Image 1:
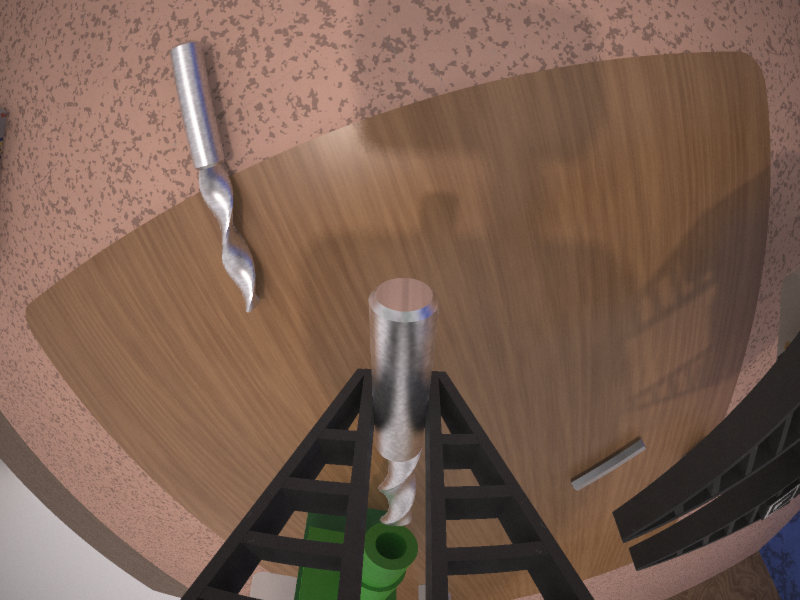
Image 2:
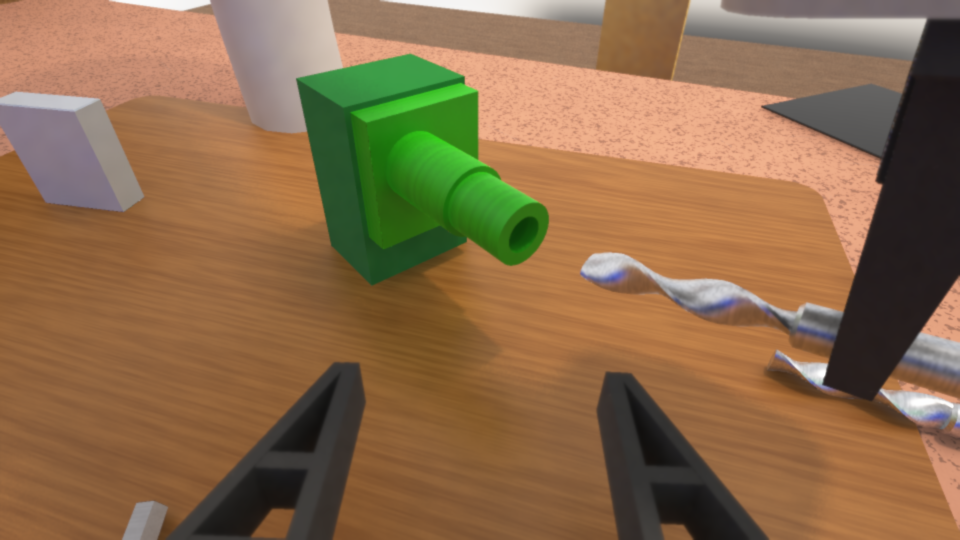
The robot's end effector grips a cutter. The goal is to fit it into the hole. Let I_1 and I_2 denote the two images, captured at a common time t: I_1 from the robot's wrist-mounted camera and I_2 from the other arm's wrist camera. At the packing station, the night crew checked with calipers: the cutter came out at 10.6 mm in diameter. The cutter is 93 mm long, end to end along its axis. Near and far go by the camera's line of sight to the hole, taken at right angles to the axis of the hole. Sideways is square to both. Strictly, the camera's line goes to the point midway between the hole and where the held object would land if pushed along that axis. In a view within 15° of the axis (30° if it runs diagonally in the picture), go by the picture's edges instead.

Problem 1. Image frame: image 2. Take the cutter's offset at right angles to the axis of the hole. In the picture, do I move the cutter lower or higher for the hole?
Move it lower in the picture.
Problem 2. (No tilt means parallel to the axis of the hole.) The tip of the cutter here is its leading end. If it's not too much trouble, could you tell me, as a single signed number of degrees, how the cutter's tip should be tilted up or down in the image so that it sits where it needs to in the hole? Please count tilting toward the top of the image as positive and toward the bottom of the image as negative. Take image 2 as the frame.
+15.1°
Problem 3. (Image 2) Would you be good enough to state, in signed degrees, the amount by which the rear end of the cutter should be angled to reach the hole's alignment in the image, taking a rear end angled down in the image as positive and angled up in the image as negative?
+15.1°
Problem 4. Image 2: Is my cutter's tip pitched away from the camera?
No.
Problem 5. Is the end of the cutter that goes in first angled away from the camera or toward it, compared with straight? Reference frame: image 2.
toward
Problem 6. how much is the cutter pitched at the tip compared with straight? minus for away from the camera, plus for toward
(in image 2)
+4.6°
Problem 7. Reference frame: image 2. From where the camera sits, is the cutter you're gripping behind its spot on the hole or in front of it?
Behind
